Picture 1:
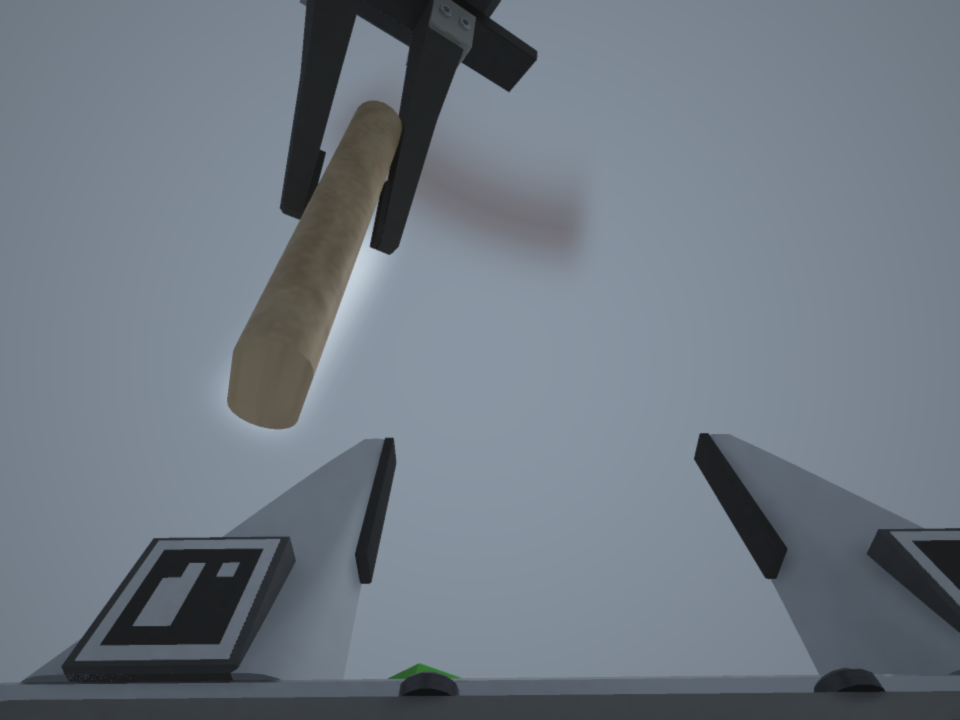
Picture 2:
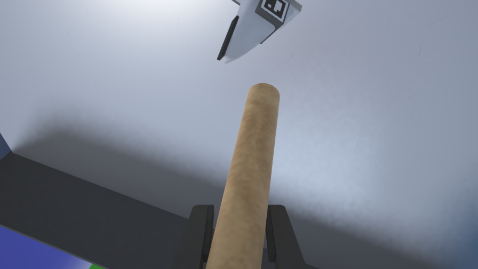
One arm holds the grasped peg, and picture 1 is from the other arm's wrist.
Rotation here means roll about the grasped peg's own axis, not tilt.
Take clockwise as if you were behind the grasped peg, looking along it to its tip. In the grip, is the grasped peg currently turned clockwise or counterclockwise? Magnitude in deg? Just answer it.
clockwise, 8°
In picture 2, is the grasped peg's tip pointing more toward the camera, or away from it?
away
